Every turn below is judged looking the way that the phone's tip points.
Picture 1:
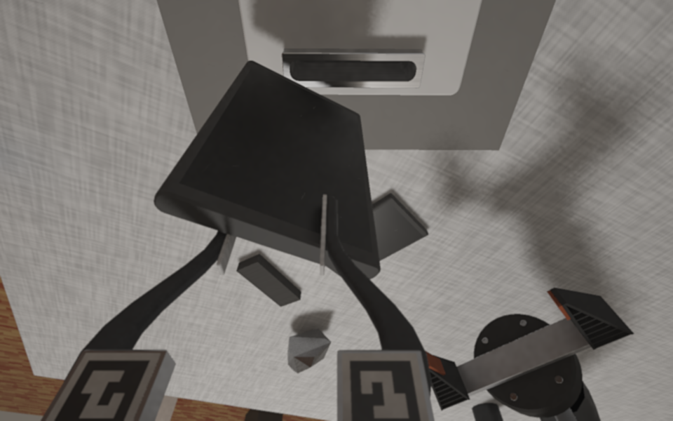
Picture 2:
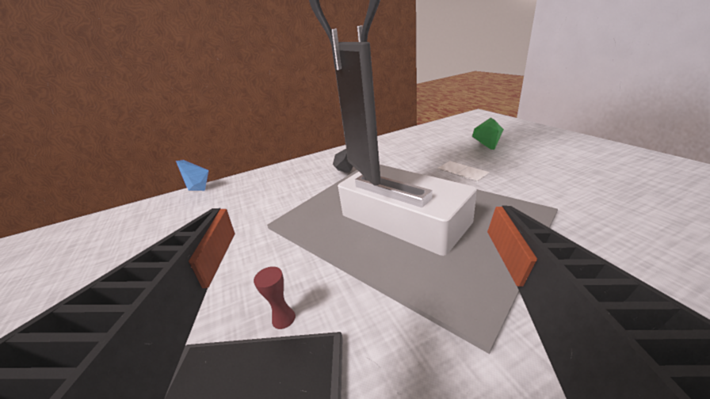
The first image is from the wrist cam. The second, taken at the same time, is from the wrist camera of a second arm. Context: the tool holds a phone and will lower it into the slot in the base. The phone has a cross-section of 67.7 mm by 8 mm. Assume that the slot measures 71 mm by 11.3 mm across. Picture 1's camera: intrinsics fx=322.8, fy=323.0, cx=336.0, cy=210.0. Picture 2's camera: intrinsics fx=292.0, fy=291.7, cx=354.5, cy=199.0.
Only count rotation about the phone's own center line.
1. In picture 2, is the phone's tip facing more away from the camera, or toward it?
Away
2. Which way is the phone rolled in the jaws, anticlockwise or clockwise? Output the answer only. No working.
Clockwise
